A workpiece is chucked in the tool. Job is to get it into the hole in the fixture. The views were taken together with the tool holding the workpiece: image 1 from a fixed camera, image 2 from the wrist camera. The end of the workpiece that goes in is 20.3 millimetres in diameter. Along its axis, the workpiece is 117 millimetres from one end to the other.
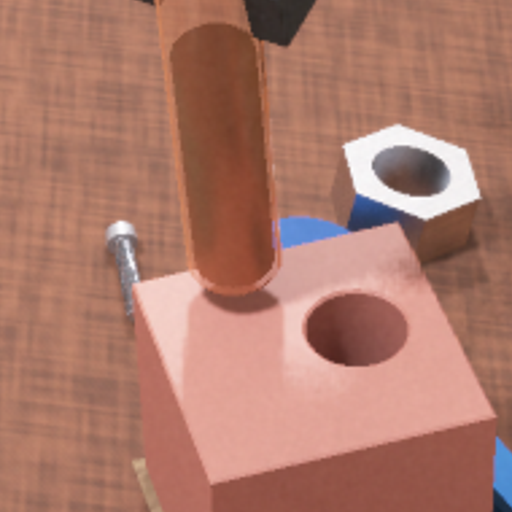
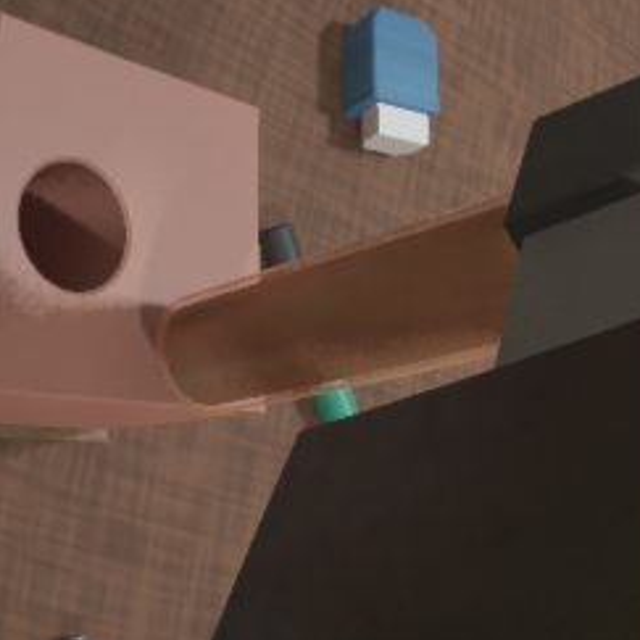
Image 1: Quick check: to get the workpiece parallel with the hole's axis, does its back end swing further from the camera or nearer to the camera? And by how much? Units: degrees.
Further, 4°

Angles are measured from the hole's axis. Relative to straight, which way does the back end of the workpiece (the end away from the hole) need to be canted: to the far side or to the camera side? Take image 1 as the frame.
Far side

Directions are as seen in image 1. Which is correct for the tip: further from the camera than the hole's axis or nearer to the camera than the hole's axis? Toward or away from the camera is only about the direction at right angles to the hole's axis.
Further

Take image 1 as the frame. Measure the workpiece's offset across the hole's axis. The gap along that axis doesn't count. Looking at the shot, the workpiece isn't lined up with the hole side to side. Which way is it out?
Left

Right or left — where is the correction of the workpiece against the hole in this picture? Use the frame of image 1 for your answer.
Right

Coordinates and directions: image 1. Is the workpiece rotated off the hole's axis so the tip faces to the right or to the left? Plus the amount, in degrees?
Right, 2°
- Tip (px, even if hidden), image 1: (235, 262)
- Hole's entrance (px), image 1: (356, 327)
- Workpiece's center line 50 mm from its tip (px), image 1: (218, 104)
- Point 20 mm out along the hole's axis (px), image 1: (356, 261)
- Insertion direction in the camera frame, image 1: [0.15, 0.70, 0.70]
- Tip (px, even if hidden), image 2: (197, 356)
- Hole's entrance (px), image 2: (75, 225)
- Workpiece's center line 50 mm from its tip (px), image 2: (432, 293)
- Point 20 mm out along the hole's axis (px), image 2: (141, 198)
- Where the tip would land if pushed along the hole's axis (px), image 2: (174, 360)
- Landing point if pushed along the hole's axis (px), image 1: (236, 285)
